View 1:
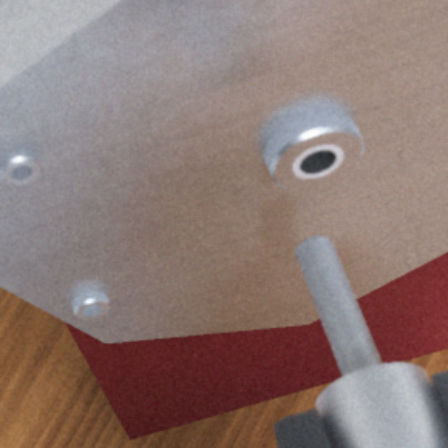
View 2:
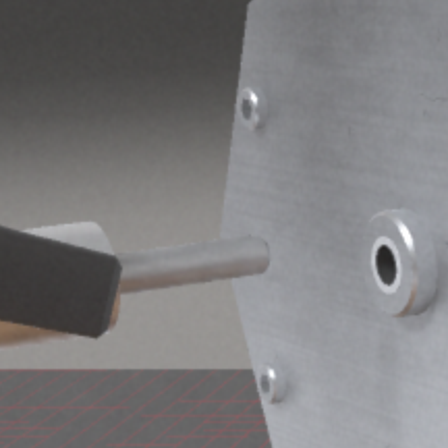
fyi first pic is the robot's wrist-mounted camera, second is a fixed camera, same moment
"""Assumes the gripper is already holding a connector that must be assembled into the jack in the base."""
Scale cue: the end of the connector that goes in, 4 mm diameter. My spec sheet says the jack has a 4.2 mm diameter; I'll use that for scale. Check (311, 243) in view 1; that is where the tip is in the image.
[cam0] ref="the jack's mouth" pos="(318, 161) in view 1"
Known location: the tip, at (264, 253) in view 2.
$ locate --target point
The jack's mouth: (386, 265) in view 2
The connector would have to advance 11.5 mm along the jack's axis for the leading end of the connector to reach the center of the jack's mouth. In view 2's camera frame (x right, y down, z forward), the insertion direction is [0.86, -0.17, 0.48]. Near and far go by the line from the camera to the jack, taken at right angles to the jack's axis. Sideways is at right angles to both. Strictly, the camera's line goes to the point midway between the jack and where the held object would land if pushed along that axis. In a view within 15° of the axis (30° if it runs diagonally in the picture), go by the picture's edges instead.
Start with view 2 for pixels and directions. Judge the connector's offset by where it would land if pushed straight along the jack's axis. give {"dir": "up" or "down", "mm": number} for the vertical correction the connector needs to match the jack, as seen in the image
{"dir": "down", "mm": 3.0}
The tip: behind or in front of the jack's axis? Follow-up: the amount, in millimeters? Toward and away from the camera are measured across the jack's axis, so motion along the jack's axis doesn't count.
3.8 mm behind
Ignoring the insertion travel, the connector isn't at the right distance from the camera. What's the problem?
It's too far from the camera.
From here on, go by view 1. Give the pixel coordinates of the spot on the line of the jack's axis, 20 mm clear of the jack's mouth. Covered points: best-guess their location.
(382, 308)
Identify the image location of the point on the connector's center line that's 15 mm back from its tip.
(360, 365)
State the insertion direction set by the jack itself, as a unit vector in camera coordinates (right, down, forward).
[-0.14, -0.76, 0.63]
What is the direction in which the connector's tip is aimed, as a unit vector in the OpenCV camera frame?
[-0.13, -0.76, 0.63]
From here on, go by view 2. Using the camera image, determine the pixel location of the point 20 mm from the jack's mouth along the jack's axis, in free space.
(208, 293)
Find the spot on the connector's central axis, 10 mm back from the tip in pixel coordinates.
(172, 266)
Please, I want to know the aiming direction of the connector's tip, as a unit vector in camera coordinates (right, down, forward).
[0.86, -0.17, 0.48]
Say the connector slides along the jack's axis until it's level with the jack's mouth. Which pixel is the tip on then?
(363, 238)
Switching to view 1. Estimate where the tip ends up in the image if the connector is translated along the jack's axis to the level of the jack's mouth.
(278, 162)
